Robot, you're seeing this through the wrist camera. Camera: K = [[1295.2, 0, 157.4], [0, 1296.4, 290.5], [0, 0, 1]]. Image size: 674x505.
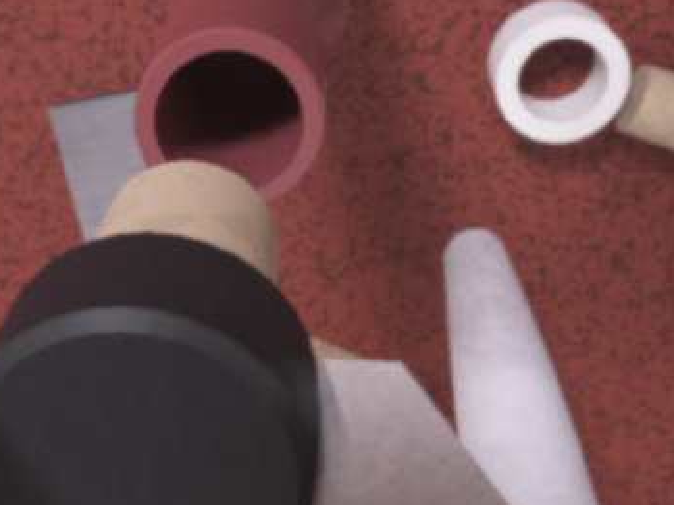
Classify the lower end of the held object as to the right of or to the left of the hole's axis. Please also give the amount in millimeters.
left, 0.8 mm
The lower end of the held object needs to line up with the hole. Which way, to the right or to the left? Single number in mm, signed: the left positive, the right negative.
-0.8
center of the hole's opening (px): (228, 123)
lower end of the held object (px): (189, 243)
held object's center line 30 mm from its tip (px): (140, 438)
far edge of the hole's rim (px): (211, 192)
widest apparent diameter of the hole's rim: 151 px
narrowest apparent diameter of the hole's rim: 143 px
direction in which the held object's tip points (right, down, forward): [0.12, -0.43, 0.89]
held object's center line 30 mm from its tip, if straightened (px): (140, 438)
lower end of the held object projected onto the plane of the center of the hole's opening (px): (221, 118)
